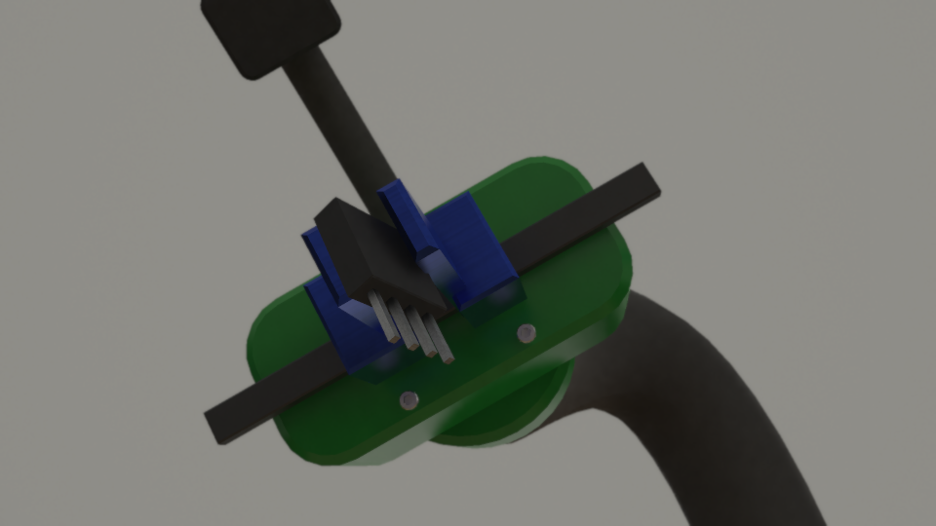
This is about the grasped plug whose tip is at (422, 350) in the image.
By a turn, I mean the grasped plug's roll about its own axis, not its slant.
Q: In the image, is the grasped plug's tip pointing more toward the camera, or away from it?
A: toward
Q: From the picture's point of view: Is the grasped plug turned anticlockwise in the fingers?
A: yes
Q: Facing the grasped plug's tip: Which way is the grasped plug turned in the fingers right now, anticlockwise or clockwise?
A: anticlockwise
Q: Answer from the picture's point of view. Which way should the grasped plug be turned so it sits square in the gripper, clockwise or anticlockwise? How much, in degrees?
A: 20° clockwise
